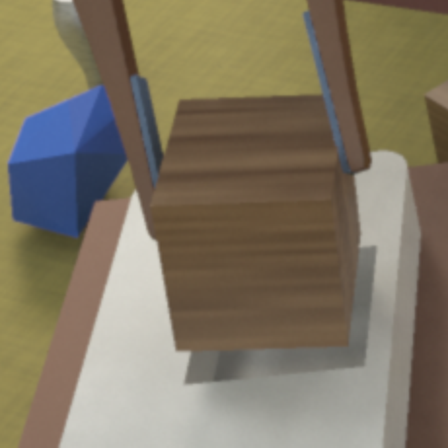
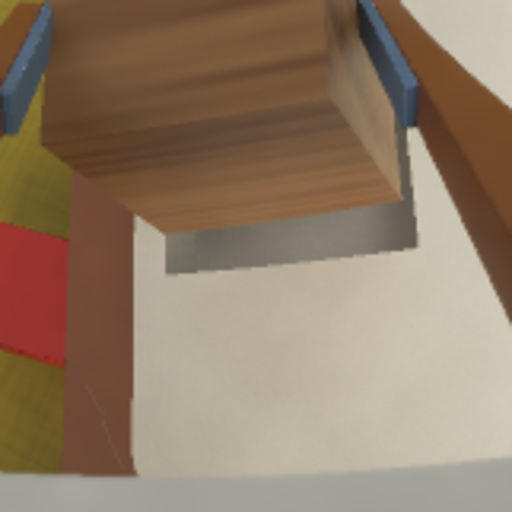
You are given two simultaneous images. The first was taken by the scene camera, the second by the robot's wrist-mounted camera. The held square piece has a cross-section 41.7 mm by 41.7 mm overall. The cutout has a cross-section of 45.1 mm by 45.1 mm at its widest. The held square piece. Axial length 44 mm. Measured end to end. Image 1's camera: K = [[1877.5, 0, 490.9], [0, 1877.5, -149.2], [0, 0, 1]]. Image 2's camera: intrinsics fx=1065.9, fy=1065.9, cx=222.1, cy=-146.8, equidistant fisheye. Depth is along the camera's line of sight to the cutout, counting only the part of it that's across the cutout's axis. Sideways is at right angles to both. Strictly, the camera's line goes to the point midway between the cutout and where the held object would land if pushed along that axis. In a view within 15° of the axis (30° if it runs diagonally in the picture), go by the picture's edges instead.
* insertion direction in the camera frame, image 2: [0.26, 0.59, 0.77]
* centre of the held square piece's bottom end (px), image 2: (274, 107)
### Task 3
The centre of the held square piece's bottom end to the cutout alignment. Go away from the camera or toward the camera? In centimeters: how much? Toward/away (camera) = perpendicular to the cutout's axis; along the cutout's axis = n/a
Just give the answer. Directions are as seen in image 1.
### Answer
away, 0.30 cm
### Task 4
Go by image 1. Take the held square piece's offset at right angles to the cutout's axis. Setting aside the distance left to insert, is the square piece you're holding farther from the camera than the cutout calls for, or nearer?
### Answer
Nearer
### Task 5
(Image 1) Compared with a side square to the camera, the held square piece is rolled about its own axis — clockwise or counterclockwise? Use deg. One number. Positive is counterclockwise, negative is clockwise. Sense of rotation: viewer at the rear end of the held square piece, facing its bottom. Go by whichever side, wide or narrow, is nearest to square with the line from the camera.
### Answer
-12
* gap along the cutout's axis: 1.03 cm
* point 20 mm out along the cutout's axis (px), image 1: (268, 251)
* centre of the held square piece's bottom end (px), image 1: (271, 290)
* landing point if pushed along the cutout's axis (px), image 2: (286, 129)
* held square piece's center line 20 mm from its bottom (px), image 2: (236, 60)
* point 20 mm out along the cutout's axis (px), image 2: (258, 103)
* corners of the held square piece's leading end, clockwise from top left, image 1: (201, 238), (361, 233), (348, 346), (175, 351)
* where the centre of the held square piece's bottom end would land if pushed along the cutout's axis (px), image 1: (280, 321)
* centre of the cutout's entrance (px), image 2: (284, 146)
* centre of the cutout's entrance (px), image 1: (284, 312)
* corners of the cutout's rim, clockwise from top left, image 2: (166, 54), (394, 20), (419, 248), (166, 275)
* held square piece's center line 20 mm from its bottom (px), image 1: (263, 227)
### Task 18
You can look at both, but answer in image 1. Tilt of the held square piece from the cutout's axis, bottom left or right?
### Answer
left
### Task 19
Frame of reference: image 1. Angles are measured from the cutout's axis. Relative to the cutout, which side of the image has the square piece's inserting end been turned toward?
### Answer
Left
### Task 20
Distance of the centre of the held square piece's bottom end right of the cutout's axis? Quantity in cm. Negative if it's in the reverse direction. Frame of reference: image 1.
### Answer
-0.15
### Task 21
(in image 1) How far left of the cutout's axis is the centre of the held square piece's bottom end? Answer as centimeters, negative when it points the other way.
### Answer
0.15
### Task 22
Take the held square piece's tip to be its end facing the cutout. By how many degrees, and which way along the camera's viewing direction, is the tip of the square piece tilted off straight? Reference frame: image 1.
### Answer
2° away from the camera
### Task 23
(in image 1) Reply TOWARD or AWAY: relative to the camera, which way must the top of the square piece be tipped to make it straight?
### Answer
AWAY
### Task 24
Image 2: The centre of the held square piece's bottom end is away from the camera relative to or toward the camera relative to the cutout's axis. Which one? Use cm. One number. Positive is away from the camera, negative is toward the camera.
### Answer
0.27
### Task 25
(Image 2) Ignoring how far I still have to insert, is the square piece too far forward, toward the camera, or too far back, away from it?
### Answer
It's too far back.
